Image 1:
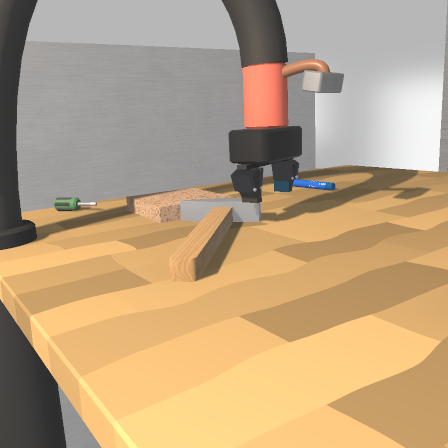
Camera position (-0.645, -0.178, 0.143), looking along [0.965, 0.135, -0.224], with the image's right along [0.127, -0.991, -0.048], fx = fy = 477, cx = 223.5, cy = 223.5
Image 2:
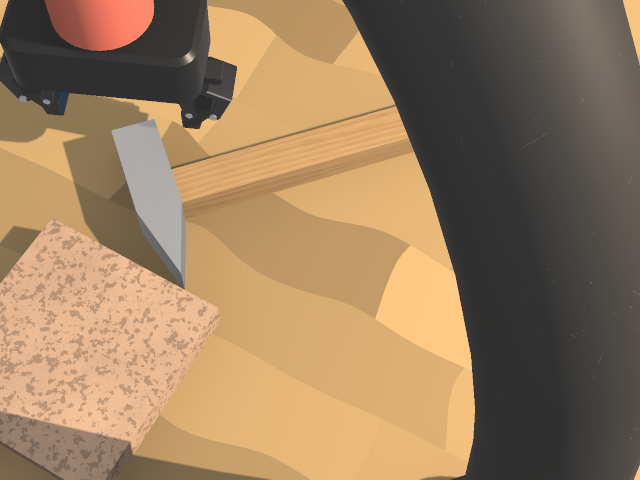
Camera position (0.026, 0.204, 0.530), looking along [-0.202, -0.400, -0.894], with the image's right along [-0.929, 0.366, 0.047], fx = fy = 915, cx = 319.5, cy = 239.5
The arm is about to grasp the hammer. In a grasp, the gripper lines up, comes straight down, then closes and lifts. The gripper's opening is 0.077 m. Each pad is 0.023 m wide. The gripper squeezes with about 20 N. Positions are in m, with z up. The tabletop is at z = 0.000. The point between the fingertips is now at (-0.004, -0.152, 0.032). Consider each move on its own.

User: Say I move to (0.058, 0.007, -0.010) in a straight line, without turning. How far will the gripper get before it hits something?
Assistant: About 0.045 m

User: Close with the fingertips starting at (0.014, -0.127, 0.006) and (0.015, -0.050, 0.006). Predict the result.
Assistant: A finger hits the hammer on the way in.

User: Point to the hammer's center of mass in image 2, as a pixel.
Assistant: (178, 186)
